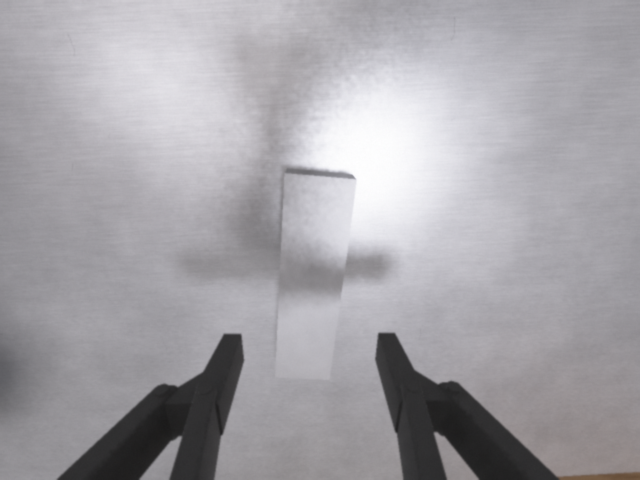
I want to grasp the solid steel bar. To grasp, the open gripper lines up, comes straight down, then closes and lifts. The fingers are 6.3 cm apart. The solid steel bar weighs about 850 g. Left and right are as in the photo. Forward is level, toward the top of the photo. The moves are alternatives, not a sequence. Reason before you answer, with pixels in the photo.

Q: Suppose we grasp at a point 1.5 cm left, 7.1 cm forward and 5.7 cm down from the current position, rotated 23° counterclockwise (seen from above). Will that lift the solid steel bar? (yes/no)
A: Open fingertips: (231, 197) and (333, 153)
Their height above the table: 1.2 cm
Way in: clear.
The fingers overlap it by 0.6 cm from their tips.
They meet a corner or a slope.
That's too steep for friction to hold.
Answer: no

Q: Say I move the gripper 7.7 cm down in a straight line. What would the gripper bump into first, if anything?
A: Path of the gripper's tip: (310, 347) to (310, 270)
Height above the table: 7.0 cm to -0.7 cm
After 7.1 cm, a finger hits the table at (354, 284).
Answer: The table

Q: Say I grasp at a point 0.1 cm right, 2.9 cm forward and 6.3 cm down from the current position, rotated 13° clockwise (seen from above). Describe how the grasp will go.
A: Open fingertips: (262, 229) and (358, 250)
Their height above the table: 0.7 cm
Way in: clear.
The fingers overlap it by 1.1 cm from their tips.
Width at the pads: 4.3 cm
Once gripped, the pads press on it about 10° from head-on.
Weight: about 850 g
Center of mass: (310, 285), 3.1 cm horizontally from the middle of where it's gripped
That's more twist than the pads can resist.
Answer: It swings in the fingers, since they grip too far from its center of mass.

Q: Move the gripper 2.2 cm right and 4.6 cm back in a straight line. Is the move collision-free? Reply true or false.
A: Path of the gripper's tip: (310, 347) to (352, 413)
Height above the table: 7.0 cm to 7.0 cm
Nothing is in the way.
Answer: true

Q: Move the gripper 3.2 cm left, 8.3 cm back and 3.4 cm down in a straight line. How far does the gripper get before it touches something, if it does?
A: Path of the gripper's tip: (310, 347) to (264, 408)
Height above the table: 7.0 cm to 3.6 cm
Nothing is in the way.
Answer: All the way
